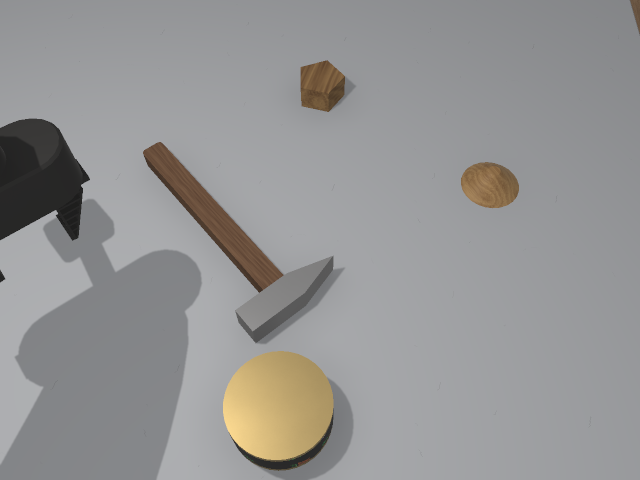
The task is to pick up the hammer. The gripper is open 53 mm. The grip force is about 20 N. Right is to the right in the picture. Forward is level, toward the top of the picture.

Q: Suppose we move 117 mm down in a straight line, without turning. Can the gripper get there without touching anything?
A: No
